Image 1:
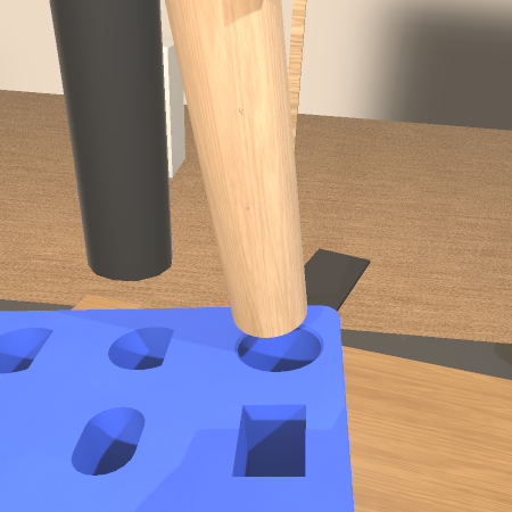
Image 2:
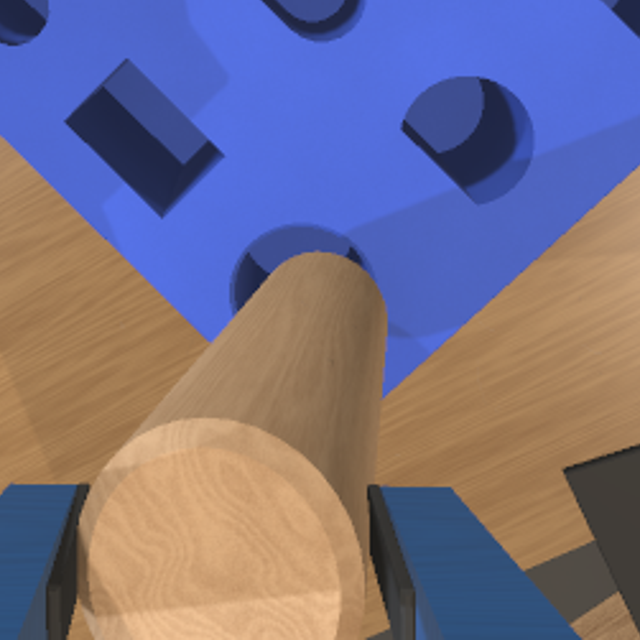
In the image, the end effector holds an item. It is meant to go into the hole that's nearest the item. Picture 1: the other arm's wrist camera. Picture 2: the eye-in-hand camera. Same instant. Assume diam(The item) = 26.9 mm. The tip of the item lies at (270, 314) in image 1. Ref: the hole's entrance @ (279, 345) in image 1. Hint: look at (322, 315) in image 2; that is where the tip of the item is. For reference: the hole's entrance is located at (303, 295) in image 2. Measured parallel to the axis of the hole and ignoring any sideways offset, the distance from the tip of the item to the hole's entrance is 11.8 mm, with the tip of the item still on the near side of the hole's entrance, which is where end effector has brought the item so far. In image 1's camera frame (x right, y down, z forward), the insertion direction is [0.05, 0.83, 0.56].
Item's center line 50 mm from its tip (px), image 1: (252, 194)
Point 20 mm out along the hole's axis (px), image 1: (276, 297)
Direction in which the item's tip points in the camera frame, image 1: [0.10, 0.68, 0.73]
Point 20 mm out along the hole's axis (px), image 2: (306, 332)
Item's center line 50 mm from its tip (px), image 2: (295, 379)
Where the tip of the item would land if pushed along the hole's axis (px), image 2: (319, 294)
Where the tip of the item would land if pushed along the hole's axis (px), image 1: (272, 341)
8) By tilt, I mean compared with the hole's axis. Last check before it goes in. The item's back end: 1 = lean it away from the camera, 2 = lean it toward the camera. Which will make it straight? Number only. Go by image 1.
1
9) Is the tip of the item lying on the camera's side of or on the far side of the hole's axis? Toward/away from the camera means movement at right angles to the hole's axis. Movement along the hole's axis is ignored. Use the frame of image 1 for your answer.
Far side
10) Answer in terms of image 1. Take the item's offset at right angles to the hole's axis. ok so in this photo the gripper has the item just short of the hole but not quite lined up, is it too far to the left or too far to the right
too far to the left
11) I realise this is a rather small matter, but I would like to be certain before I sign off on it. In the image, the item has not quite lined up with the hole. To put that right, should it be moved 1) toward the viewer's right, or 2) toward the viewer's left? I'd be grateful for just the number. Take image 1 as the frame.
1
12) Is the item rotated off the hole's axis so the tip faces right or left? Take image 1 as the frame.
Right
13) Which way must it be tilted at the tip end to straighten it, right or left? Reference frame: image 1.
left
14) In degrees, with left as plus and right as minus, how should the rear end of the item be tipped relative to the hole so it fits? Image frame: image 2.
-6°
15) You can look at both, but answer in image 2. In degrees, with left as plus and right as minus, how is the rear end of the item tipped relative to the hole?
+6°
